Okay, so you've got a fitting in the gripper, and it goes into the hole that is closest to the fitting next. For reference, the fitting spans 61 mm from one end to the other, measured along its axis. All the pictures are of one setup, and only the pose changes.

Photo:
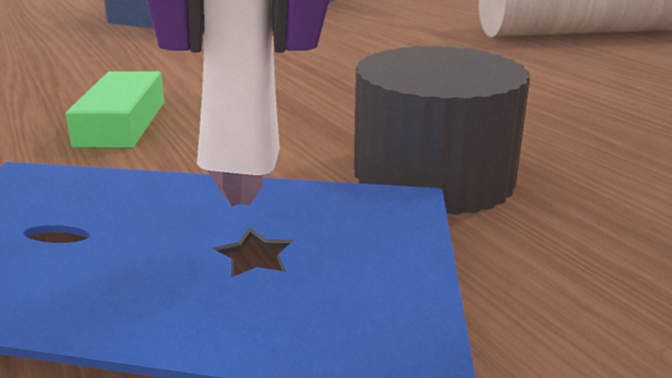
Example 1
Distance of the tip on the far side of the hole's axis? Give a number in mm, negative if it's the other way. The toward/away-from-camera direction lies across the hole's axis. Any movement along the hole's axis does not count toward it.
+1.8
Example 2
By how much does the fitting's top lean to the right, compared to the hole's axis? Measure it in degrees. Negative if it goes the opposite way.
+3.0
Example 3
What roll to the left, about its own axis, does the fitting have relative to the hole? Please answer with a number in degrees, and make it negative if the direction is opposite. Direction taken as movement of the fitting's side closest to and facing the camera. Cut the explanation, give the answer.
-2.0

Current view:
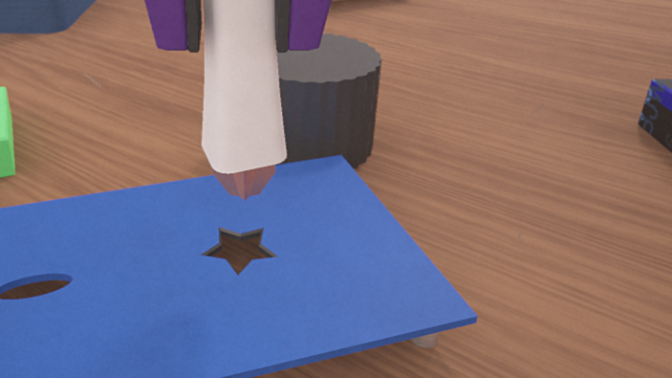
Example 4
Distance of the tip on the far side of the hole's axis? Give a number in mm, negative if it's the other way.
-4.9
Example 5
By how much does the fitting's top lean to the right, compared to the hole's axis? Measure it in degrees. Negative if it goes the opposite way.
-1.3
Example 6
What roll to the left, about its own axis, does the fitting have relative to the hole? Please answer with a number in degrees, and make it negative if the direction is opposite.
-2.1
